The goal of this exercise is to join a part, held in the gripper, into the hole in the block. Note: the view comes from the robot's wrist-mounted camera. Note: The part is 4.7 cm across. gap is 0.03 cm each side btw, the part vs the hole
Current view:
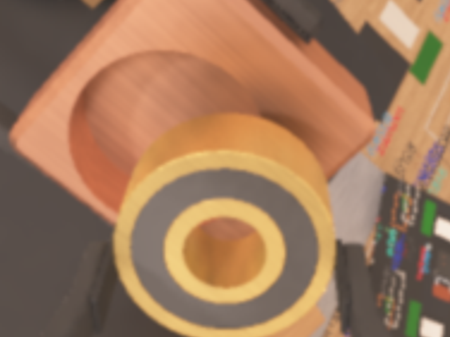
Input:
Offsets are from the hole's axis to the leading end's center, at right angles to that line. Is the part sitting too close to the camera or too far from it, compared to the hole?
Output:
Too far
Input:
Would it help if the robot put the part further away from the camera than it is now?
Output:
No
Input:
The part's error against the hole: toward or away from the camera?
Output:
Away
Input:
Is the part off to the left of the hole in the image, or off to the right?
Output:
It's off to the right.
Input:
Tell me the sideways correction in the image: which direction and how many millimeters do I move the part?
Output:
Left, 16.9 mm
